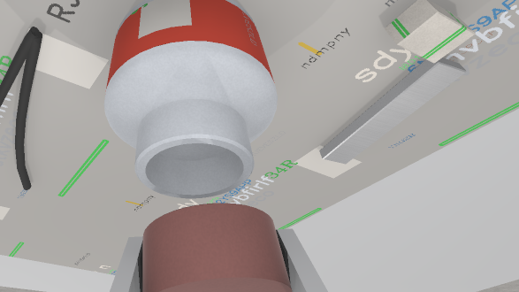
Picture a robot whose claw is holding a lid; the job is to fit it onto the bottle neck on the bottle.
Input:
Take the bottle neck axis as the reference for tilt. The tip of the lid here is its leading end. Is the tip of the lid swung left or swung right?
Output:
It's swung left.

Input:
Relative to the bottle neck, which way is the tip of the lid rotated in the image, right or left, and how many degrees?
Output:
Left, 3 degrees

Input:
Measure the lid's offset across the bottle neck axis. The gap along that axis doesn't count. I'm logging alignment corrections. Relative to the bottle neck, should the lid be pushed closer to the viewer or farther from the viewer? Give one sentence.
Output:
It should be pushed closer to the viewer.

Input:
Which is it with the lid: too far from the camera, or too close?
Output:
Too far from the camera, 22.3 mm.

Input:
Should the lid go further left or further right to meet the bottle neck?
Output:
left

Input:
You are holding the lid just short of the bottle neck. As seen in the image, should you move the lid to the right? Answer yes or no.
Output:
No
